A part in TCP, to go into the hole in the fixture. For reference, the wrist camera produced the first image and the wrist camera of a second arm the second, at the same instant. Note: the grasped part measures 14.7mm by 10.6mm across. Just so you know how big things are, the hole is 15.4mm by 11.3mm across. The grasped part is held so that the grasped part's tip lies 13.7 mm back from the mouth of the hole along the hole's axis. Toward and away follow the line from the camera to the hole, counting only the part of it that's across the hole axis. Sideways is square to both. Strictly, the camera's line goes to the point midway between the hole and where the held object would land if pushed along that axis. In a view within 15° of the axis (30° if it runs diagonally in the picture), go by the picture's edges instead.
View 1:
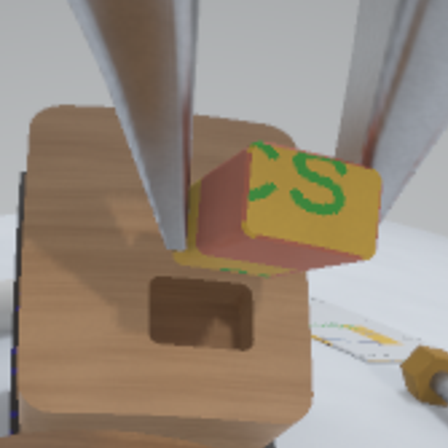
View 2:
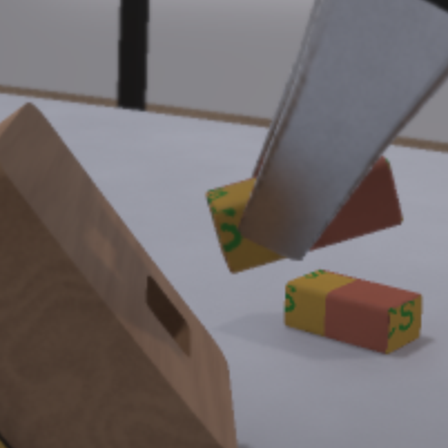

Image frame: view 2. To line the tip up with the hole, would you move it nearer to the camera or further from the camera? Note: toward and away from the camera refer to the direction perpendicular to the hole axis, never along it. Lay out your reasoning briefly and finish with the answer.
View 2: tip at (217, 232), hole at (168, 315)
View 1: tip at (229, 233), hole at (201, 312)
Let g be the gap along the axis, d the offset away from view 2's camera, and s the offset downward in view 2
s ≈ -6.1 mm
In view 2 it looks 13.2 mm out along the axis: 0.98 g + 0.21 d = 13.2
In view 1 it looks -2.1 mm across the axis (right is positive): 0.98 d + 0.2 s = -2.1
Solving: g = 13.7 mm, d = -0.9 mm
Final answer: further

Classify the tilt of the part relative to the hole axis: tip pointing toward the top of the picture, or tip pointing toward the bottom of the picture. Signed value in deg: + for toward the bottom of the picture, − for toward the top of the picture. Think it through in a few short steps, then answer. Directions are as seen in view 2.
Tip at (217, 232)
20 mm back along its center line: (342, 195)
If it were straight, that would be at (325, 156)
The difference has a component of 41.6 px toward the bottom of the picture
At about 6.57 px/mm, that's 41.6 / 6.57 = 6.3 mm
Its back end leans asin(6.3 / 20) = 18° that way, so its tip points toward the top of the picture
Final answer: -18

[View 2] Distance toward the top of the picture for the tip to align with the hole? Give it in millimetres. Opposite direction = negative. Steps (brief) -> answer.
Tip at (217, 232), hole at (168, 315)
Gap along the axis ≈ 13.7 mm
Pushed straight in, it lands at (144, 283)
Its miss has a component of 40.0 px toward the top of the picture
Scale that way ≈ 6.52 px/mm
Offset = 40.0 / 6.52 = 6.1 mm
Final answer: -6.1

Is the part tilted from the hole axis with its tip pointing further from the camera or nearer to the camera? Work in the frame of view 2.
nearer
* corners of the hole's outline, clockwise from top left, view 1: (148, 275), (252, 284), (254, 352), (148, 343)
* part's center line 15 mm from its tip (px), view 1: (271, 216)
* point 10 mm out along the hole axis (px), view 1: (217, 284)
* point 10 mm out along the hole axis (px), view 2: (221, 278)
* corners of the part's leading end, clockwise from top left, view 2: (204, 192), (213, 211), (230, 273), (221, 251)
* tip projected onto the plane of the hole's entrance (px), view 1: (205, 277)

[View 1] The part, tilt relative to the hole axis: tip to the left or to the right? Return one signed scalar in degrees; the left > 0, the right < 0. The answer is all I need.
13

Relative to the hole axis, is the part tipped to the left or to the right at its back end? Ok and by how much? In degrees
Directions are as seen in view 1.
13 deg right
